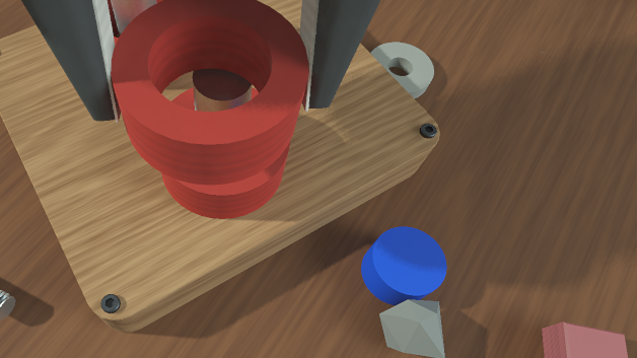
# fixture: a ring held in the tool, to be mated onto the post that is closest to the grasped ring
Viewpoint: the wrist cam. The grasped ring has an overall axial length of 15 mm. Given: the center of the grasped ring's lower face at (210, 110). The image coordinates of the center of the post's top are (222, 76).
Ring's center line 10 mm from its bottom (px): (210, 79)
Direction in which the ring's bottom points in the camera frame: [0.00, 0.42, 0.91]
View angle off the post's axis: 42°
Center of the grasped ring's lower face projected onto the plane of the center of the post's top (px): (210, 112)
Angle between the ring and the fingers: 26°
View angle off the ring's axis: 37°

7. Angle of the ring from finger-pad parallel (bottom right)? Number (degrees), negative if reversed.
-1

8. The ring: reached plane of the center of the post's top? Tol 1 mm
Yes
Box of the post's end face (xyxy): [192, 53, 252, 100]

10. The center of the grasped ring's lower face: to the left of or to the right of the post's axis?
Left

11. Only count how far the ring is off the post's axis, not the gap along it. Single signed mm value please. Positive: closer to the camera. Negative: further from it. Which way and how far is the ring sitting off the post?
10.5

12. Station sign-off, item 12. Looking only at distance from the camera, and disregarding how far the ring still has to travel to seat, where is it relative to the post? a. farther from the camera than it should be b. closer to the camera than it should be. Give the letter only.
b
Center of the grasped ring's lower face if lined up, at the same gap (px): (222, 73)
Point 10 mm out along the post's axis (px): (222, 44)
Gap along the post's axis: 1.0 mm

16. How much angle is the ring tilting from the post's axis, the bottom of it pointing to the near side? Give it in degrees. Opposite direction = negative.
0
